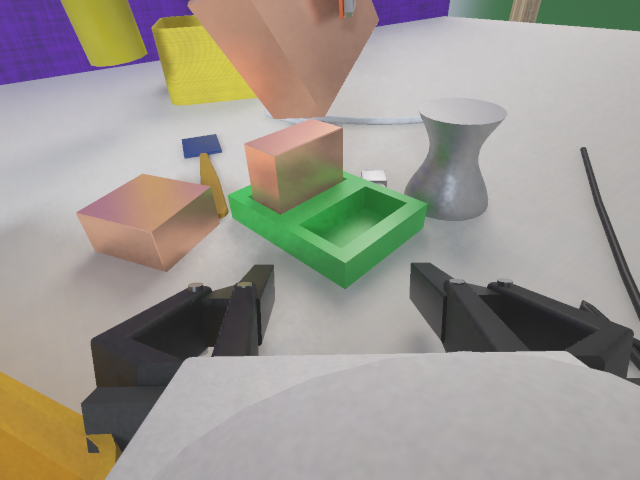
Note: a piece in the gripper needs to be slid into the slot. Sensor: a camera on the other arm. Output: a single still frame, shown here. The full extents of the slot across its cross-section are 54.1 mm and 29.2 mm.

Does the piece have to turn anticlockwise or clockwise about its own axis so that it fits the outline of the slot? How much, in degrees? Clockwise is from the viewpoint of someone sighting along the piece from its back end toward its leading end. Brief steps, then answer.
Across its leading end, its midline runs from [304, 74] to [352, 67]
Matched to the slot, that would run from [306, 70] to [349, 71]
So it's rolled about 10° anticlockwise
=> Clockwise, 10°
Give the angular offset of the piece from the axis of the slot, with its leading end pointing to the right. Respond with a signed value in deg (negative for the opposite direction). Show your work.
Leading end at [327, 71]
20 mm back along its center line: [301, 23]
If it were straight, that would be at [325, 10]
The difference has a component of 24.0 px to the left
At about 2.82 px/mm, that's 24.0 / 2.82 = 8.5 mm
Its back end leans asin(8.5 / 20) = 25° that way, so its leading end points to the right
=> 25
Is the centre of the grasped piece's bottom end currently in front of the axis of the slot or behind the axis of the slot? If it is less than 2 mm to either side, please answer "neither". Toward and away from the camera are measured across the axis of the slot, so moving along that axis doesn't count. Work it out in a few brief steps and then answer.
Leading end at [327, 71], slot at [354, 213]
Gap along the axis ≈ 72.5 mm
Pushed straight in, it lands at [330, 224]
Its miss has a component of 10.9 px toward the viewer
Scale that way ≈ 1.07 px/mm
Offset = 10.9 / 1.07 = 10.2 mm
=> In front
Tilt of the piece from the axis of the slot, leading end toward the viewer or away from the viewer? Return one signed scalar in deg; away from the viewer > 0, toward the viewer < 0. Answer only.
20
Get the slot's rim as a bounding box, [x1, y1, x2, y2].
[298, 186, 407, 248]
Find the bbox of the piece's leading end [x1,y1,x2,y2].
[276, 22, 377, 119]
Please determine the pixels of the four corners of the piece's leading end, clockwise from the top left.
[329, 33], [377, 22], [324, 117], [276, 119]
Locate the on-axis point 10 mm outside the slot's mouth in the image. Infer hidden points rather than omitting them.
[355, 197]
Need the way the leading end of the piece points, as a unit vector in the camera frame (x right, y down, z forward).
[0.47, 0.49, 0.73]
